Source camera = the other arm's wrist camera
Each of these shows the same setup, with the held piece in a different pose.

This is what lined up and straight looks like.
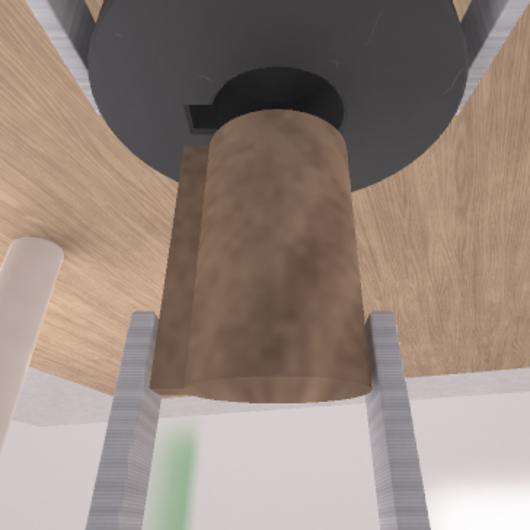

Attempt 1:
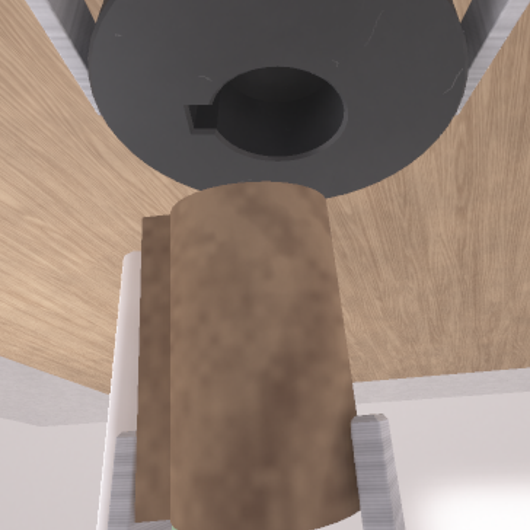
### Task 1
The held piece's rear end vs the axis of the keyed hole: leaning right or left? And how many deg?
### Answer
Right, 6°
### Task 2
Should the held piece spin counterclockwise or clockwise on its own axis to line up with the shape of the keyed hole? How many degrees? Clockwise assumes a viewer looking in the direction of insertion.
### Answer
Clockwise, 4°
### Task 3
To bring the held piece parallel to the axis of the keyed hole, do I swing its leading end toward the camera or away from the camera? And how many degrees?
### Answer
Away, 10°
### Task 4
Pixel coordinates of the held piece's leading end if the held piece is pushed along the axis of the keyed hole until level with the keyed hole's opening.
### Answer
(253, 111)

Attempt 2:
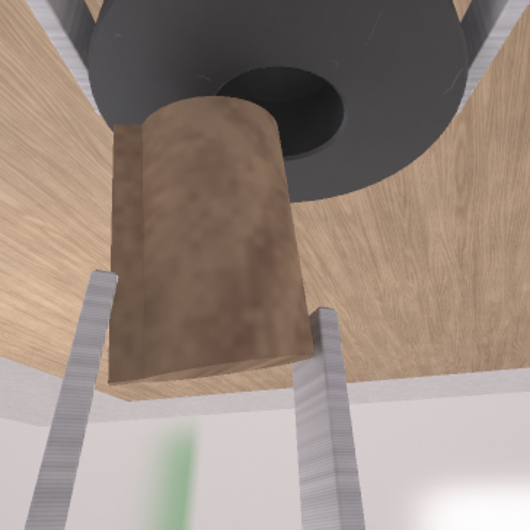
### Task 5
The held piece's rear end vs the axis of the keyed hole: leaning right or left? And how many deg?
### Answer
Right, 9°
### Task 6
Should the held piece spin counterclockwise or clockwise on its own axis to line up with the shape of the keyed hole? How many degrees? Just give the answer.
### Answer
Counterclockwise, 17°
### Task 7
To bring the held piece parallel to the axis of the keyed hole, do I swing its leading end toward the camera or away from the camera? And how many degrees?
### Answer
Away, 7°
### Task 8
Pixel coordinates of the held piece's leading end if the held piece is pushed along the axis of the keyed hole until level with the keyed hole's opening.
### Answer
(212, 114)

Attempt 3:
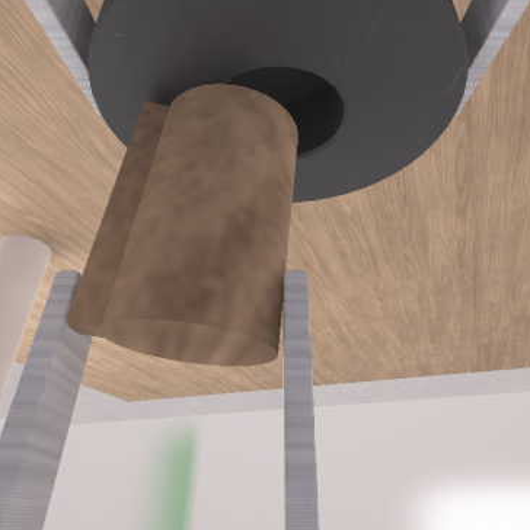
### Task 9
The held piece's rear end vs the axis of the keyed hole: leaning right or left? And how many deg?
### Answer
Left, 6°
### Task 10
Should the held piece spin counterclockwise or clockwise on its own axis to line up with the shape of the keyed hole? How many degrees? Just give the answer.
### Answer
Counterclockwise, 14°
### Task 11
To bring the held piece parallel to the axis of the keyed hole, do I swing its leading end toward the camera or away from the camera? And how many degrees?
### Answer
0°
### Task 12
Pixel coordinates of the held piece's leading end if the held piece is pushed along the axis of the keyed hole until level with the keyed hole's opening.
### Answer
(233, 121)

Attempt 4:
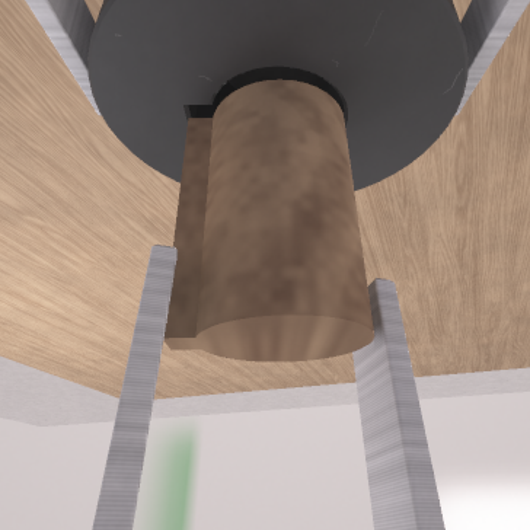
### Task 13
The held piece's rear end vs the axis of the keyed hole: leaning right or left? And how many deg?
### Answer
Right, 1°
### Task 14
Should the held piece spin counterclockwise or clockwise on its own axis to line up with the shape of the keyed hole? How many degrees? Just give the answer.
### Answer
Counterclockwise, 1°
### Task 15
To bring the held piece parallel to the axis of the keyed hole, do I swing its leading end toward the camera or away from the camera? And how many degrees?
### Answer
Toward, 1°
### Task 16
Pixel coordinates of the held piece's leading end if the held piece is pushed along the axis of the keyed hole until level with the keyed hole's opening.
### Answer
(278, 119)

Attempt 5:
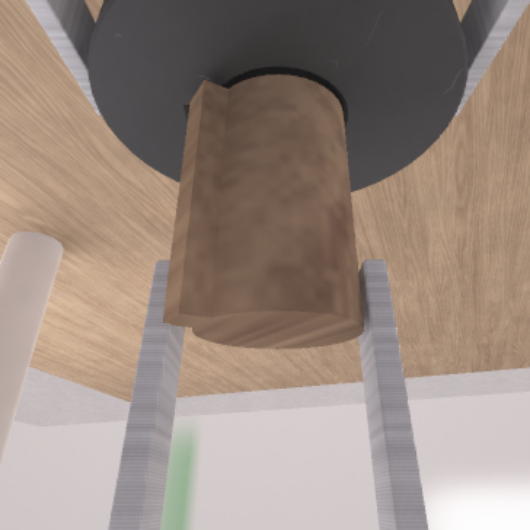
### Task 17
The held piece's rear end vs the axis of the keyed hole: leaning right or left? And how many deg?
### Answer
0°
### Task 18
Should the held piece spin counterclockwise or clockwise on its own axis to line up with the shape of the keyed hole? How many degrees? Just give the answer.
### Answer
Counterclockwise, 31°
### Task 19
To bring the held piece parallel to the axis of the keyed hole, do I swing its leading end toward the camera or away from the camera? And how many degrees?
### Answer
Away, 2°
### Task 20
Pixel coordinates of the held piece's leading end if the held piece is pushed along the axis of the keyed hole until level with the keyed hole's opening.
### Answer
(277, 119)

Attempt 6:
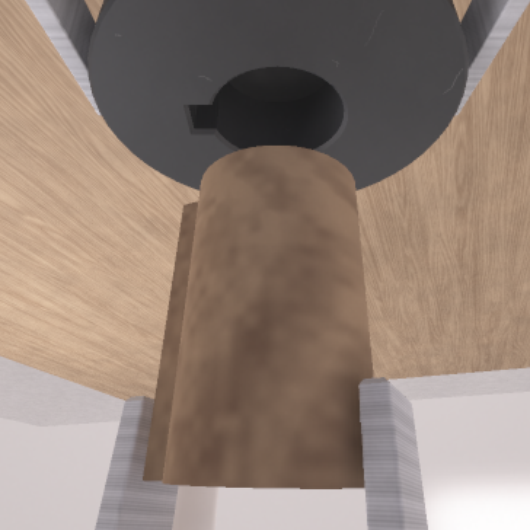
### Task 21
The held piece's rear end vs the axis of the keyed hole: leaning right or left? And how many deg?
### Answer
Left, 1°
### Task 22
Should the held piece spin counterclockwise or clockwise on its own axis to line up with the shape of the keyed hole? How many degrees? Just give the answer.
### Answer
Clockwise, 26°
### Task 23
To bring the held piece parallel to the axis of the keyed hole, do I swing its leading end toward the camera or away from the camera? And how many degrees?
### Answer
0°
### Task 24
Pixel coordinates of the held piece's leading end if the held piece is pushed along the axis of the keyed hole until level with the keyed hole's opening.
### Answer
(278, 106)
